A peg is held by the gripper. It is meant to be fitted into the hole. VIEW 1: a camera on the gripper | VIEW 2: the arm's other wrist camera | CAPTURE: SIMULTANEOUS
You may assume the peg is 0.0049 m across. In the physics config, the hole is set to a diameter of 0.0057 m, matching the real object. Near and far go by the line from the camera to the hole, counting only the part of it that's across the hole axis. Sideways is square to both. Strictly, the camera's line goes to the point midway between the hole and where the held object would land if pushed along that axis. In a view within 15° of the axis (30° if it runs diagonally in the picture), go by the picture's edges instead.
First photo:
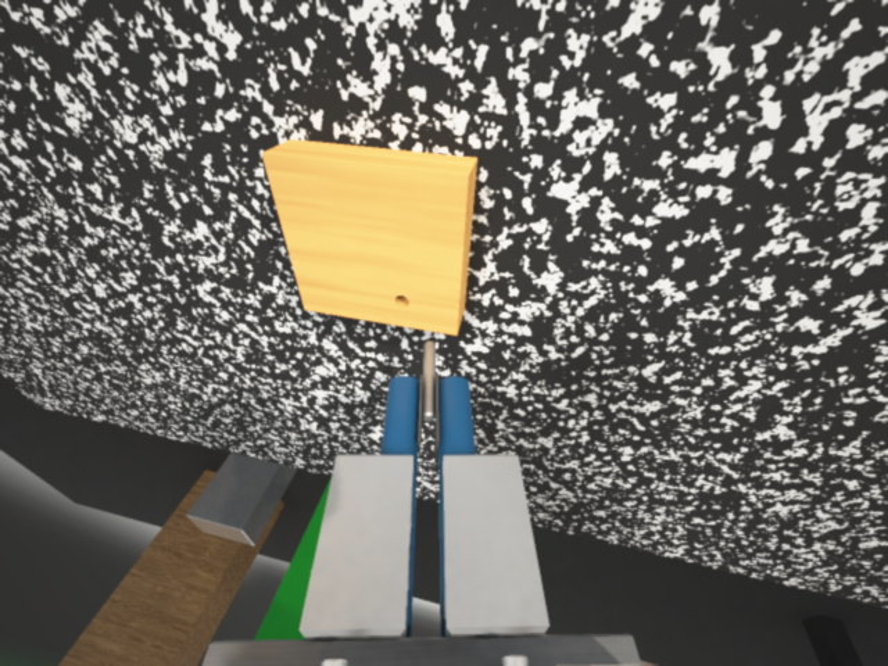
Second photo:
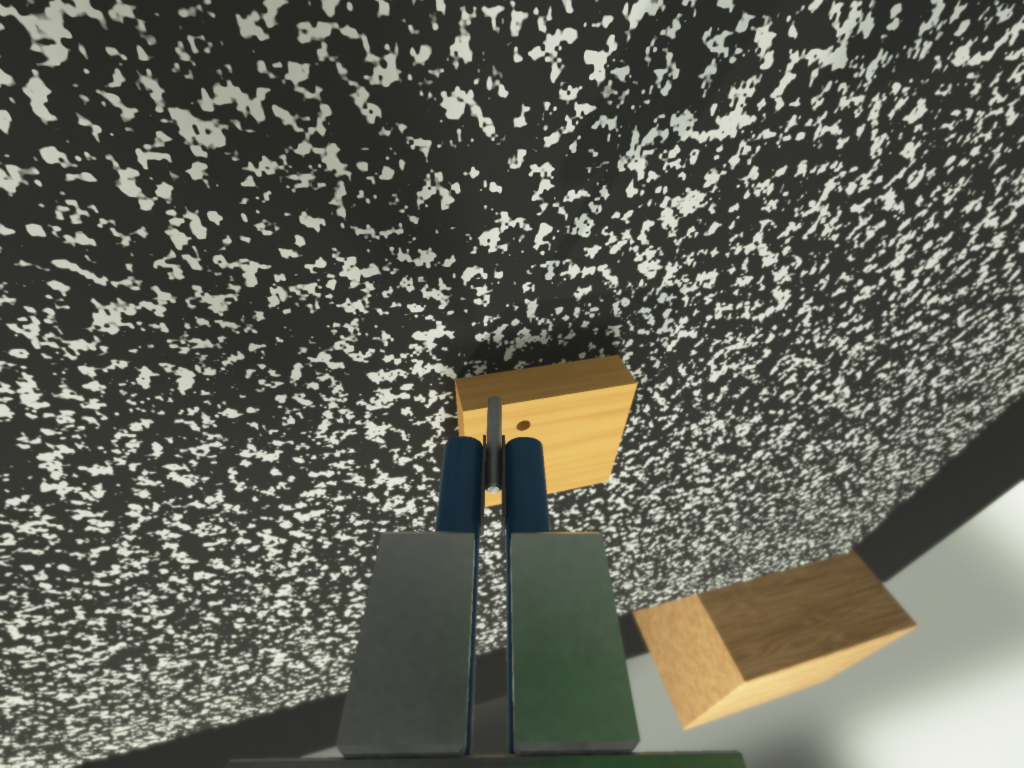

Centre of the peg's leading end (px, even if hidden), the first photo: [429, 344]
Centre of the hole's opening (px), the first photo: [402, 301]
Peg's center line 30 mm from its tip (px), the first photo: [429, 402]
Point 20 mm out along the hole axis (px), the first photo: [385, 333]
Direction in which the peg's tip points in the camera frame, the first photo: [-0.02, -0.67, 0.74]
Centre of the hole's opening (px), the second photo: [523, 425]
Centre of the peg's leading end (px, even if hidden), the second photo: [494, 399]
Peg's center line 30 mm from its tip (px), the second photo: [493, 469]
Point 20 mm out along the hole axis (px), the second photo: [538, 467]
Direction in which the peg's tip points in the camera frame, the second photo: [-0.02, -0.67, 0.74]
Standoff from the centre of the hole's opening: 2 mm
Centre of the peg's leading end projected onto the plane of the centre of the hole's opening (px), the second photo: [493, 395]
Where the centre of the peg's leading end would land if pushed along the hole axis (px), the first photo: [430, 341]
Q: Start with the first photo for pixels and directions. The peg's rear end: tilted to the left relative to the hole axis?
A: No
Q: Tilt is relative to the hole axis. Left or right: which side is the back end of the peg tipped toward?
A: Right
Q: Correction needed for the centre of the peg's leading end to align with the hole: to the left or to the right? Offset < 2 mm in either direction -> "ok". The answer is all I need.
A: Left
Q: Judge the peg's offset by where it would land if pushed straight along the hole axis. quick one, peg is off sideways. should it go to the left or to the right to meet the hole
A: to the left
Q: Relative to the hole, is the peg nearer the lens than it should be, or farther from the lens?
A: Farther
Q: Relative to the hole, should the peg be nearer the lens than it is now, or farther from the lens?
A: Nearer
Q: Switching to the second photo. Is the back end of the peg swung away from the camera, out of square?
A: No
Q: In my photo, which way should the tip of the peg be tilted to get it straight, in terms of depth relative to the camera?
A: Toward the camera
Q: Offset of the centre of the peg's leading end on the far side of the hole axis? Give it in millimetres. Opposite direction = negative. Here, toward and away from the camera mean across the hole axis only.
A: -21
